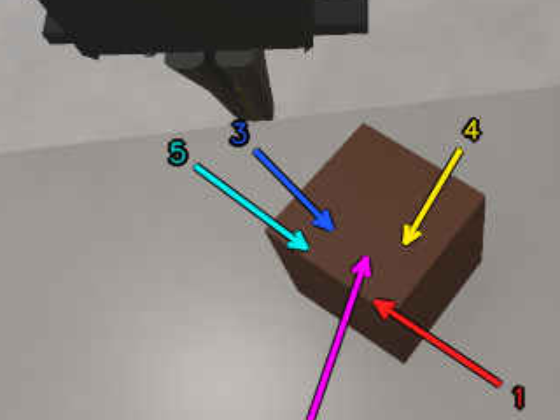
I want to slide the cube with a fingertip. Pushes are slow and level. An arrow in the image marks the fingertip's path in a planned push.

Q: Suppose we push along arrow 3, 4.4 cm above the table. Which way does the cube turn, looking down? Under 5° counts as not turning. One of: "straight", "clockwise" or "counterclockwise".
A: counterclockwise
